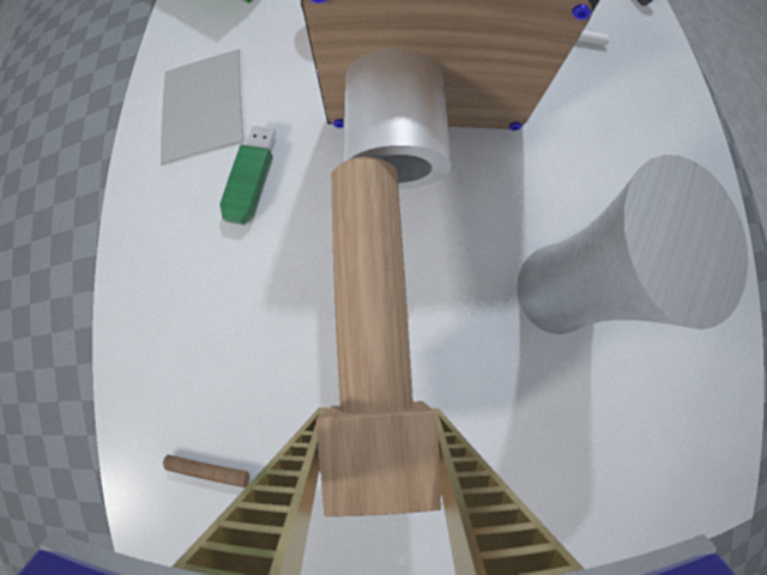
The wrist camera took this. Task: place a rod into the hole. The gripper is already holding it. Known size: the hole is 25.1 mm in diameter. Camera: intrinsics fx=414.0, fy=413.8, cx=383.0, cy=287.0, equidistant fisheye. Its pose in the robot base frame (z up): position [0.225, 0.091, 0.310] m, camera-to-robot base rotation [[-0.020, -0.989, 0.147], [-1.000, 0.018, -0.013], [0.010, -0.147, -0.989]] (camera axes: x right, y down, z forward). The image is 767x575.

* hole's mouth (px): (397, 169)
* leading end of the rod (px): (364, 169)
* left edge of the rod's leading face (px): (336, 171)
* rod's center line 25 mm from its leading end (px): (367, 237)
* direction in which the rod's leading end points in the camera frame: [-0.06, -0.98, 0.18]
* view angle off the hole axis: 65°
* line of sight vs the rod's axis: 63°
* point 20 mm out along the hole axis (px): (399, 222)
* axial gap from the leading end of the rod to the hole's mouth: 1.6 mm
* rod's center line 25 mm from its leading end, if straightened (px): (364, 238)
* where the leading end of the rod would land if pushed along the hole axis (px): (364, 165)
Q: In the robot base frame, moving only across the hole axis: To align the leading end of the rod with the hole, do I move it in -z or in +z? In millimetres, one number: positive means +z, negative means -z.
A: -3.9
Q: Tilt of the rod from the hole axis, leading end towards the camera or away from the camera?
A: away
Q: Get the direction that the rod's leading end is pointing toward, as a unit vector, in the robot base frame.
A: [1.00, 0.04, -0.04]
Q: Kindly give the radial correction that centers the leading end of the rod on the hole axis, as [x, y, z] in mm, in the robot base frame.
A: [0.0, -12.0, -3.9]
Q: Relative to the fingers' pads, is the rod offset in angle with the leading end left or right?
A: left
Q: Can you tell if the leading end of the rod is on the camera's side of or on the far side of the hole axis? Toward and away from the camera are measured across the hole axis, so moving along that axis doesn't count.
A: camera's side
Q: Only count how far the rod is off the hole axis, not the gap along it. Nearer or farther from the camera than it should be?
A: nearer
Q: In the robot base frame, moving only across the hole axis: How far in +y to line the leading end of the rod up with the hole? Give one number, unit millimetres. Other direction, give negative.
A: -12.0
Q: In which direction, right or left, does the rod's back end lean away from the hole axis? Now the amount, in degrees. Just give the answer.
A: 2° right
